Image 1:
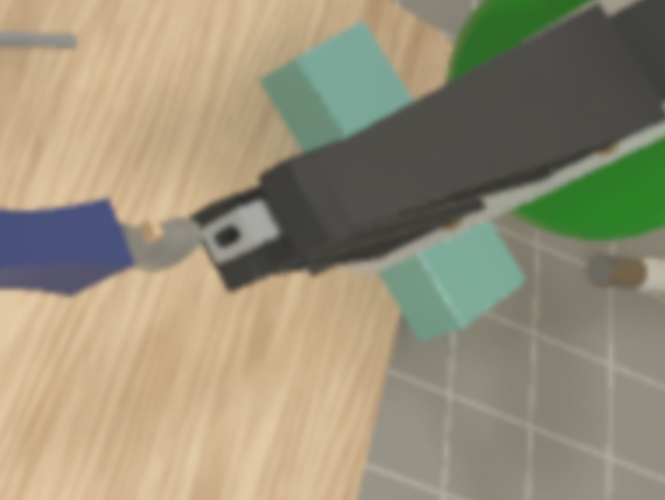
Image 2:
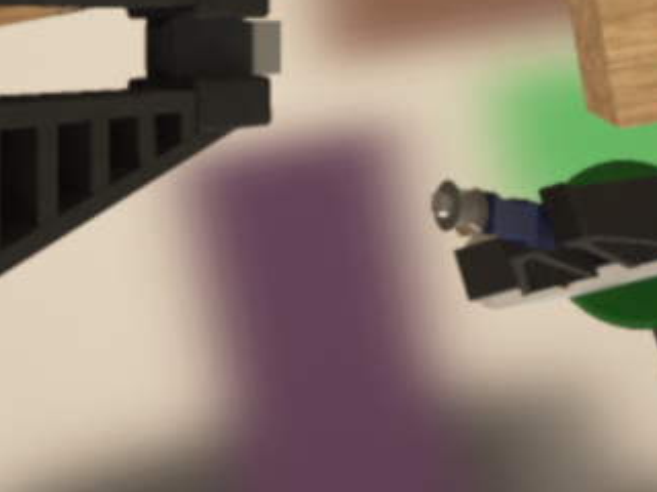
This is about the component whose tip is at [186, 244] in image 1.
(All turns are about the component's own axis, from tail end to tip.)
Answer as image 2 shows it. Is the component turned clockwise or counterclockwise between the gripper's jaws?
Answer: clockwise

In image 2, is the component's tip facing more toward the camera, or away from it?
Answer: toward

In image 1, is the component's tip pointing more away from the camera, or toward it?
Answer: away

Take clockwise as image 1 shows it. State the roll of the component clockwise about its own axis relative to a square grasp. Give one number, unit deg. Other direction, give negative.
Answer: -22

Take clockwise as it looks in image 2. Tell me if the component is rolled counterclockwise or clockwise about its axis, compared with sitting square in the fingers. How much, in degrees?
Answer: clockwise, 22 degrees
